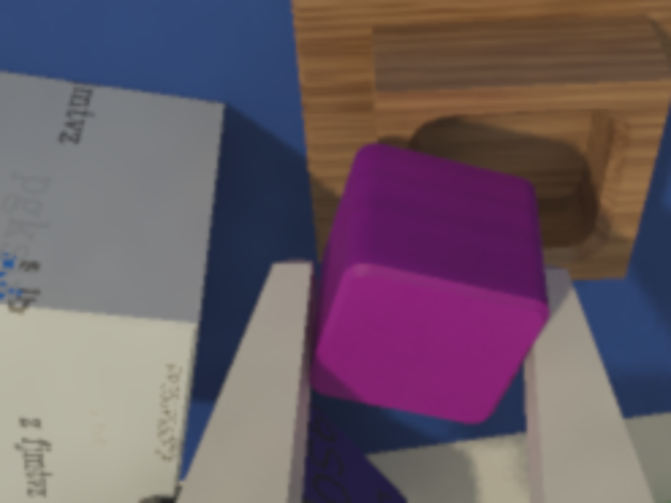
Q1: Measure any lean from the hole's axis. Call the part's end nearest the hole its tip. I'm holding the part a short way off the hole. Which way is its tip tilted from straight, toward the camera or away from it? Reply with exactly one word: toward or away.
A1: away

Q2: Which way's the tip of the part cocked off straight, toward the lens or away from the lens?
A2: Away

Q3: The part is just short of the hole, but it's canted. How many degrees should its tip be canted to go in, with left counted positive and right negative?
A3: +4°

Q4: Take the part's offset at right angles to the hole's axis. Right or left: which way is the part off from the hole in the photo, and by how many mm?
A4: Left, 13.1 mm

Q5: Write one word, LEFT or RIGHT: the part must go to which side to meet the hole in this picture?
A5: RIGHT

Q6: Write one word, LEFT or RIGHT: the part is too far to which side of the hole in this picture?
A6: LEFT

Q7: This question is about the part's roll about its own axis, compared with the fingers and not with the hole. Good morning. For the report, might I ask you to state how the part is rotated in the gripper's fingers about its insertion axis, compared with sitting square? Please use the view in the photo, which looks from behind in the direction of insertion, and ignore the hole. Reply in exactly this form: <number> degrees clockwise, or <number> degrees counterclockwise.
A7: 16 degrees clockwise

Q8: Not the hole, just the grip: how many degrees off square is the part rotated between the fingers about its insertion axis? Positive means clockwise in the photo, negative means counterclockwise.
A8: 16°

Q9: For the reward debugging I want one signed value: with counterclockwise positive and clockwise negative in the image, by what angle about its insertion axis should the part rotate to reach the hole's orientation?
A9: 16°

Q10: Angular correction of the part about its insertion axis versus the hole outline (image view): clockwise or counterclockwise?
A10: counterclockwise
